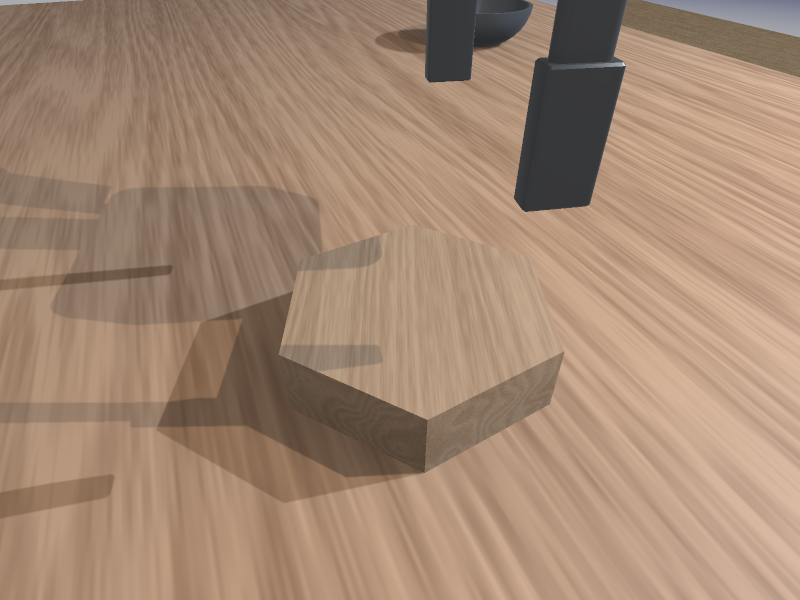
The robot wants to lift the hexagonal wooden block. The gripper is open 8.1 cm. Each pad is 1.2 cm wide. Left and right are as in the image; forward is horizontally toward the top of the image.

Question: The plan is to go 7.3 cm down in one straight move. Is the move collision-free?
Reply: No.
